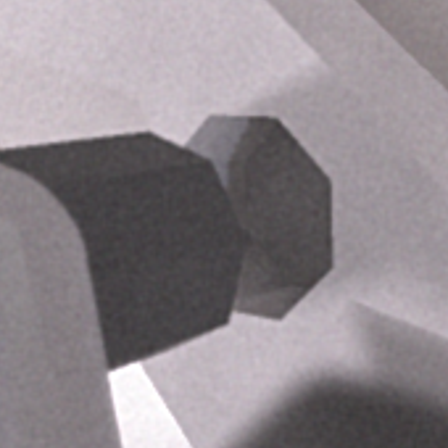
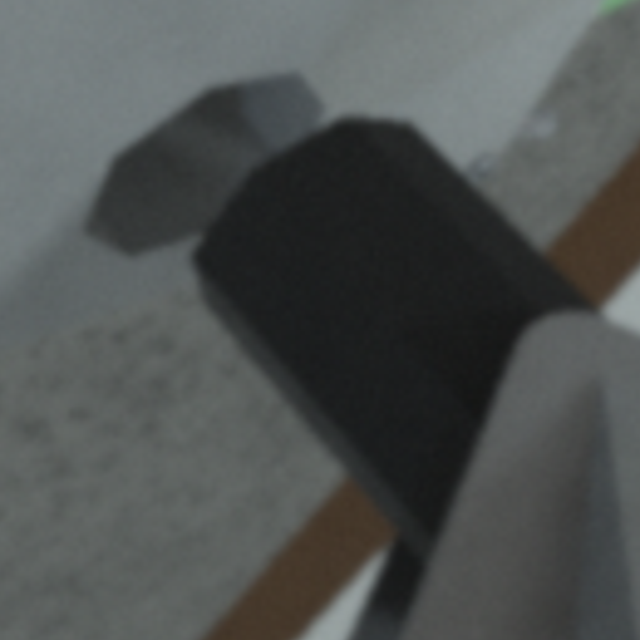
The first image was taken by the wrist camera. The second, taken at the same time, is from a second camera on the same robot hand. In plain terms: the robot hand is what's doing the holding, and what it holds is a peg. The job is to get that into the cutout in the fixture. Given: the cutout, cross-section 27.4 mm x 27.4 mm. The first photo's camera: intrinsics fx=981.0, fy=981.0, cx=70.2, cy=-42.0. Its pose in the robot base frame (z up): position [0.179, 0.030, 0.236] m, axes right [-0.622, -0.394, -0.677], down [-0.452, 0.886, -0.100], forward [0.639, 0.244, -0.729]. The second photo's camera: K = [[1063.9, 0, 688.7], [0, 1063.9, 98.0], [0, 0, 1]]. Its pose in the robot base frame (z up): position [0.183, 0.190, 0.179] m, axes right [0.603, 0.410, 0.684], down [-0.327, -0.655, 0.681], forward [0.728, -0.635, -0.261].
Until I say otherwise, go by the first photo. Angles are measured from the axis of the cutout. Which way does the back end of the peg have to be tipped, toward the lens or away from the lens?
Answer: Toward the lens
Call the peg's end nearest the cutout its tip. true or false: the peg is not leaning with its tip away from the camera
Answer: true
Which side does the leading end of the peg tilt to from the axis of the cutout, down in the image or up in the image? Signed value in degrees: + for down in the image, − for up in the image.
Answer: -2.3
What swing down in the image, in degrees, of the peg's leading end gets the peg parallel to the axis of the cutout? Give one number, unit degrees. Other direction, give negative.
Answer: 2.3
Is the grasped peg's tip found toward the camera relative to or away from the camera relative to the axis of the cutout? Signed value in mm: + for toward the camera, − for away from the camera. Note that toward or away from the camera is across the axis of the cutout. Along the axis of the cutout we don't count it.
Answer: -5.4
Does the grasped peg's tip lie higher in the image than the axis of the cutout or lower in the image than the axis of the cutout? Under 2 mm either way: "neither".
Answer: neither
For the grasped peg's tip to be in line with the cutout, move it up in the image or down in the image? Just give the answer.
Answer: up
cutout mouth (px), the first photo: (243, 213)
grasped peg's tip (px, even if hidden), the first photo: (163, 237)
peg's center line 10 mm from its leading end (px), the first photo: (113, 249)
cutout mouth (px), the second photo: (213, 165)
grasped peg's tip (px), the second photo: (305, 205)
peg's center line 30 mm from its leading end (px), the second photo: (485, 400)
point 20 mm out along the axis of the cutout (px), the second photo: (317, 293)
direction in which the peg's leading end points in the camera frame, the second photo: [-0.72, -0.63, 0.30]
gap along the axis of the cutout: 12.1 mm
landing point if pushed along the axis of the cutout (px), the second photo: (242, 130)
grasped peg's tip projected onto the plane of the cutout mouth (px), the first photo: (214, 228)
